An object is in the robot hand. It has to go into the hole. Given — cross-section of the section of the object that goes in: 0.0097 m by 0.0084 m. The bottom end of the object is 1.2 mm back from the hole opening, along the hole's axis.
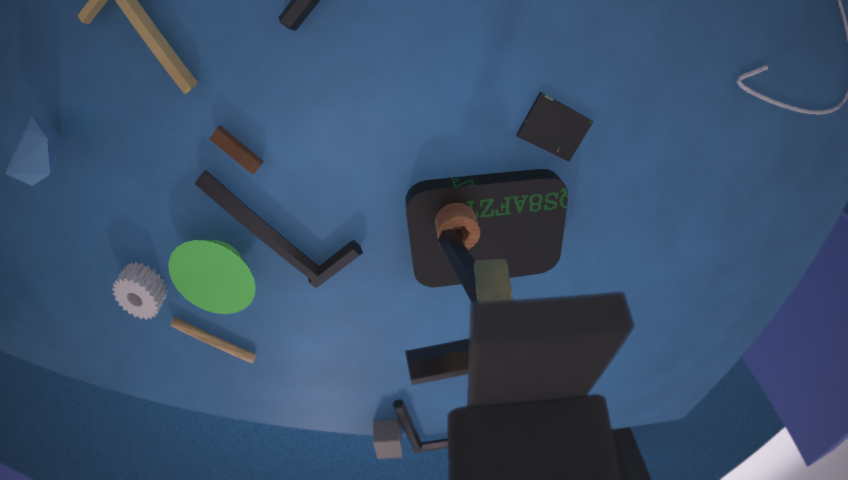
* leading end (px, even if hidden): (448, 237)
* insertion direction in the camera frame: [-0.08, -0.57, 0.82]
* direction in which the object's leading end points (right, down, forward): [-0.17, -0.36, 0.92]
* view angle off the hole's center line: 36 degrees
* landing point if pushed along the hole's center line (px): (447, 236)

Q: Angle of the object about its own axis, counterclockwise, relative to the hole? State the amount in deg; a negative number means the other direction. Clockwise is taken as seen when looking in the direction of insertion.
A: 0

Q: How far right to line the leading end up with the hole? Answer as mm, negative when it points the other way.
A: +5

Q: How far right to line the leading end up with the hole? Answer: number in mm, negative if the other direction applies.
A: +5

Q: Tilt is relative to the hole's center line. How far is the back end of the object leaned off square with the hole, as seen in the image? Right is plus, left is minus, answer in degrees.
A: 8°

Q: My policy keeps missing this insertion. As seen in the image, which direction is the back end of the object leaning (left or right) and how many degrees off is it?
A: Right, 8 degrees

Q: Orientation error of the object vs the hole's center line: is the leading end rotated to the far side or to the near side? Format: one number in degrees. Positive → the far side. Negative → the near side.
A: +12

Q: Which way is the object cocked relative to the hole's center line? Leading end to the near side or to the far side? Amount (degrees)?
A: far side, 12 degrees
